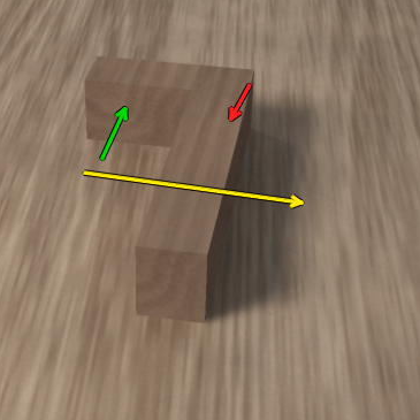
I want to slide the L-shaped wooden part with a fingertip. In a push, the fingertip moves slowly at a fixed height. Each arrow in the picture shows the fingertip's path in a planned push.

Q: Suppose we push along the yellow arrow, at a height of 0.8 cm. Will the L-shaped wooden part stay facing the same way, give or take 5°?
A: No
